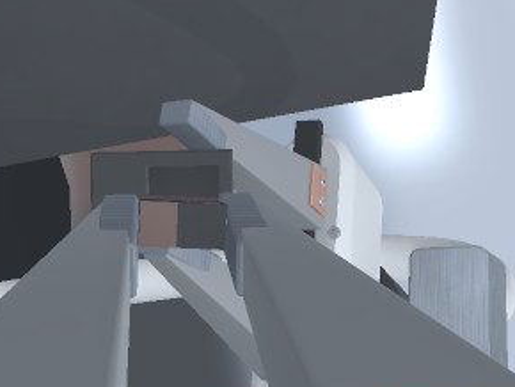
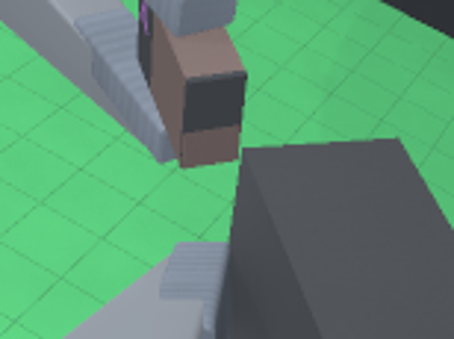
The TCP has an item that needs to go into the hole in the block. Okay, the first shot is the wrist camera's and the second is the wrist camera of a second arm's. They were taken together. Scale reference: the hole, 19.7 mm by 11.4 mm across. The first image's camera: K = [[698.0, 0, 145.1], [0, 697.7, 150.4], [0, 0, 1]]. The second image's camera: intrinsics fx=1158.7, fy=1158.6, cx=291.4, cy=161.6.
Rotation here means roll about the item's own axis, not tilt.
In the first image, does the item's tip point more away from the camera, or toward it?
Away
